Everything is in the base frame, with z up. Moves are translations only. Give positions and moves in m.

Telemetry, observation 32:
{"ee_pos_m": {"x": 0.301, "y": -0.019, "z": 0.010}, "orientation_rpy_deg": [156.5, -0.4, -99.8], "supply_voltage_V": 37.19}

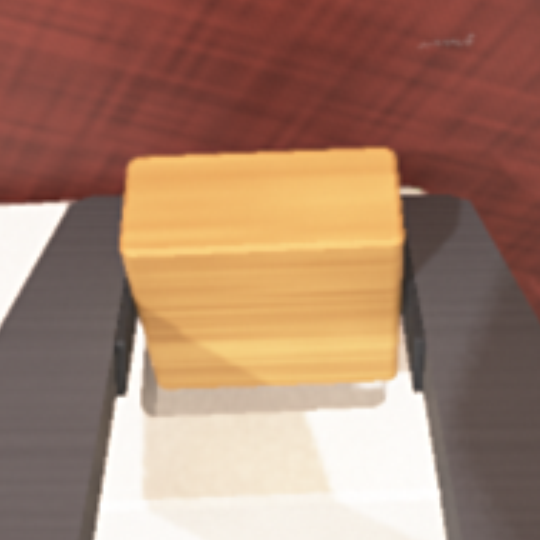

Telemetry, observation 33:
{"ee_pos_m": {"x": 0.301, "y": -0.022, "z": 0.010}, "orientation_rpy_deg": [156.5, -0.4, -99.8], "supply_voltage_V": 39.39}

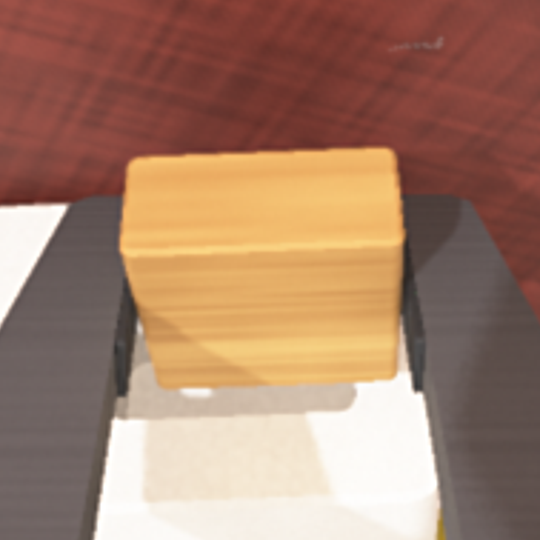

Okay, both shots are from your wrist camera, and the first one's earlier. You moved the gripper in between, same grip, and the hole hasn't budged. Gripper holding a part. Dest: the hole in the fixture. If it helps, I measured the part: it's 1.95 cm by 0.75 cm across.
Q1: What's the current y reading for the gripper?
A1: -0.022
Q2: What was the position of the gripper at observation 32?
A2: {"x": 0.301, "y": -0.019, "z": 0.010}
